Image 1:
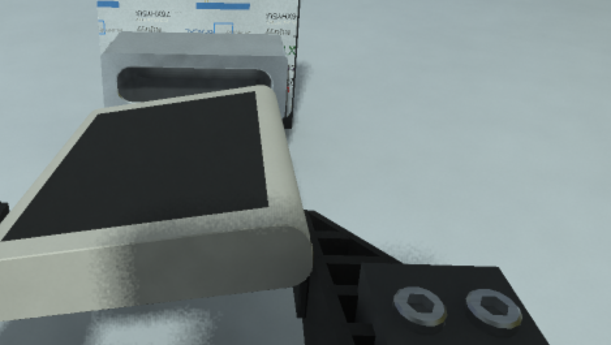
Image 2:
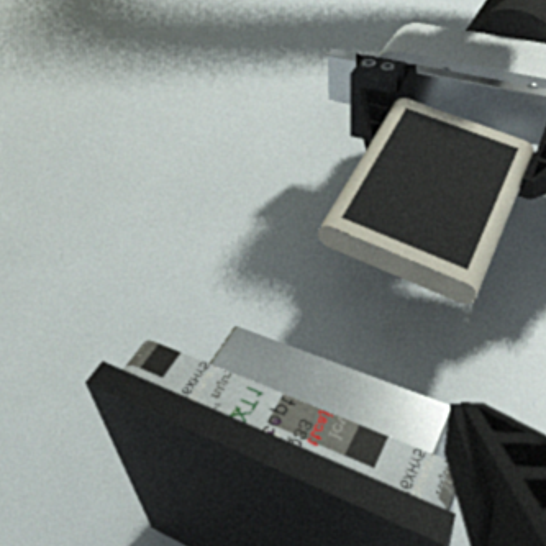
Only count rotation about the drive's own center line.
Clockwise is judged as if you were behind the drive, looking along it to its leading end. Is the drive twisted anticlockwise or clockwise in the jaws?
anticlockwise
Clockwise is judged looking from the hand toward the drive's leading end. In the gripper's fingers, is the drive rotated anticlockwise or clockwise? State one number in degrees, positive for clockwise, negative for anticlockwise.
-10
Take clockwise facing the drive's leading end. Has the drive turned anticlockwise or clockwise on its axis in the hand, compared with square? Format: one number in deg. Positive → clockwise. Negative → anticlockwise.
10
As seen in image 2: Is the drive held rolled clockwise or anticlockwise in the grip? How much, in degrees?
clockwise, 10°
